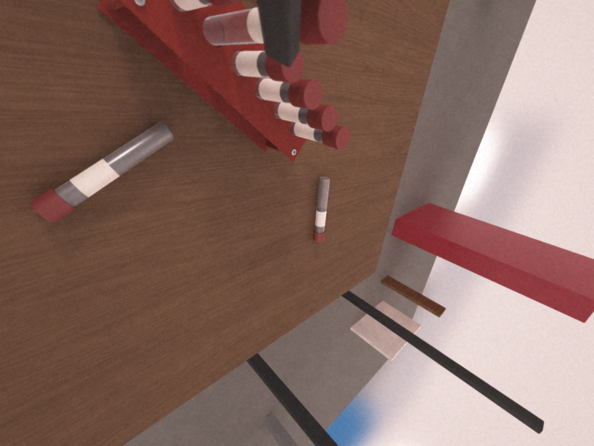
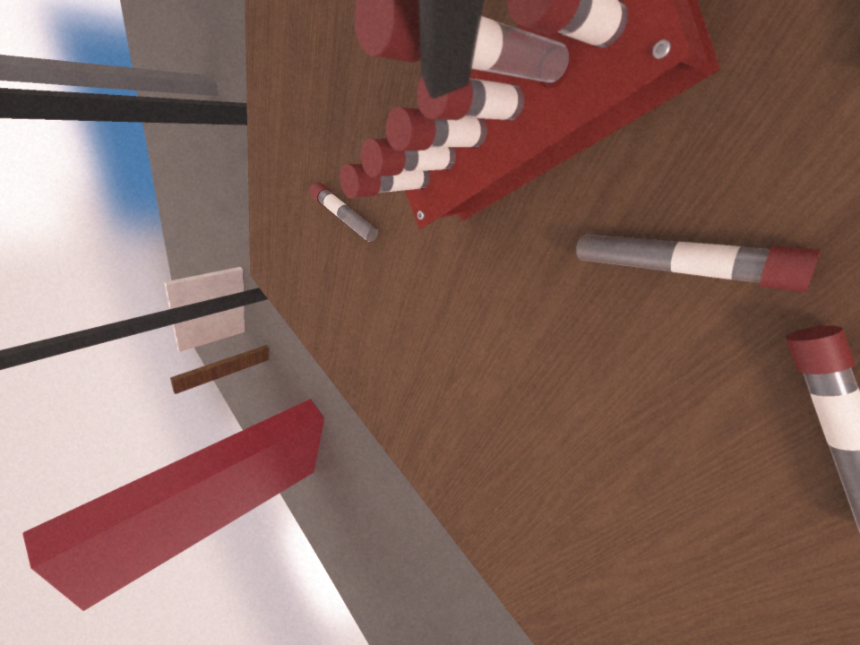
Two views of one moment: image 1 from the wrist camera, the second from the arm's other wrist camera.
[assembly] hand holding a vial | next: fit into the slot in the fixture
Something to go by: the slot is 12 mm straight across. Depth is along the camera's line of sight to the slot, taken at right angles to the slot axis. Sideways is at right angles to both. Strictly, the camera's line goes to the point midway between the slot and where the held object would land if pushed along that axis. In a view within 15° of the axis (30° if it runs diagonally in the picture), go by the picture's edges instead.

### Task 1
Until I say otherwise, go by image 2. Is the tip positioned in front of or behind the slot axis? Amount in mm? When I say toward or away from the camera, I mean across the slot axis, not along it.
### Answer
0.6 mm in front
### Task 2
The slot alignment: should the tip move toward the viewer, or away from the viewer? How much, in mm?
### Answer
0.6 mm away
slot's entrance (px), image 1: (214, 33)
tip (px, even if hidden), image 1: (212, 31)
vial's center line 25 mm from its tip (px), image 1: (242, 27)
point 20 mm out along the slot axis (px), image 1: (236, 30)
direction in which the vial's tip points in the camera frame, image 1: [-0.68, -0.38, 0.62]
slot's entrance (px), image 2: (553, 67)
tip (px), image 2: (554, 63)
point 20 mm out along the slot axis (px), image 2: (520, 59)
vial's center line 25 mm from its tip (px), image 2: (510, 52)
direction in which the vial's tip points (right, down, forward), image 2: [0.71, -0.30, 0.64]
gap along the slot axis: 1.4 mm
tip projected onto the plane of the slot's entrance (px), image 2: (556, 63)
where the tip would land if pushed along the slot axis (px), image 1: (211, 31)
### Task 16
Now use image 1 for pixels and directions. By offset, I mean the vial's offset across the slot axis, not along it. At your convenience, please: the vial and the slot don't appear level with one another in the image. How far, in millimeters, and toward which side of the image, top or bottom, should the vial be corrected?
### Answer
Toward the bottom, 0.7 mm
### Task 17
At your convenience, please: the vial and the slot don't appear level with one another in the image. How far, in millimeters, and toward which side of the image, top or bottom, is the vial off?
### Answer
Toward the top, 0.7 mm
